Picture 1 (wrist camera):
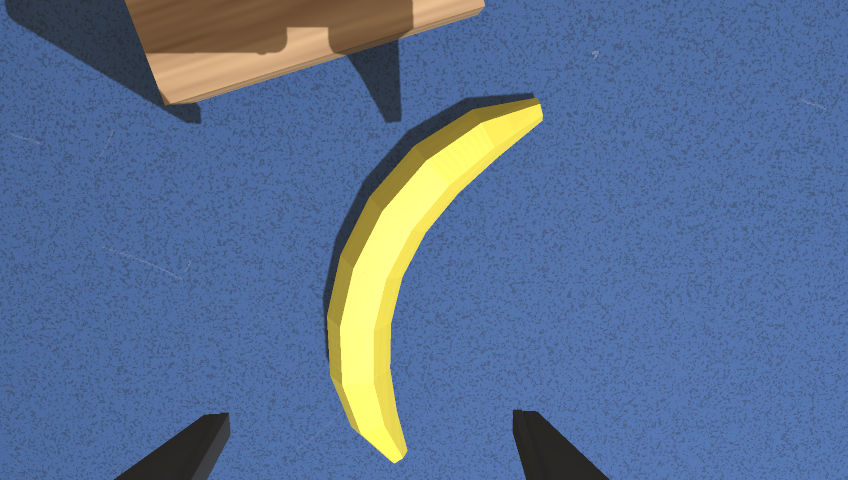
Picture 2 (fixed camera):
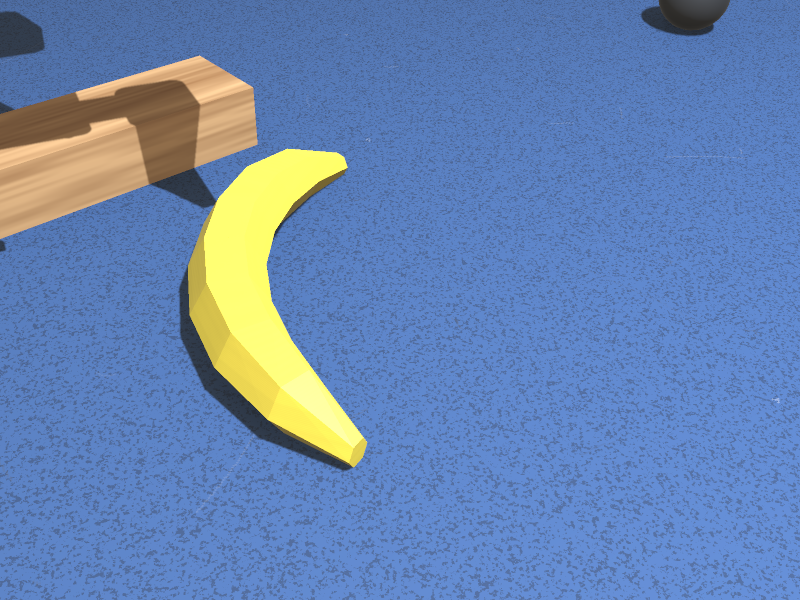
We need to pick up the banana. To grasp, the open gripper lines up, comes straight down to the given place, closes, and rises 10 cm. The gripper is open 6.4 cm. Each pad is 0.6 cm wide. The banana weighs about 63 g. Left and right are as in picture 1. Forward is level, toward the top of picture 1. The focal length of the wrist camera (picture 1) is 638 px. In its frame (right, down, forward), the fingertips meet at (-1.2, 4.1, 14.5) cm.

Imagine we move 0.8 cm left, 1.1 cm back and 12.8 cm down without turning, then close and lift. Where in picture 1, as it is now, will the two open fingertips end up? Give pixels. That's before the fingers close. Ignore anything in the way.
(297, 292) and (448, 291)

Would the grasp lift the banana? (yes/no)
yes

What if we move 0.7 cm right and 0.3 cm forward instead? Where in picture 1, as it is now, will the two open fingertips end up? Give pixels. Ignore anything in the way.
(260, 412) and (542, 409)
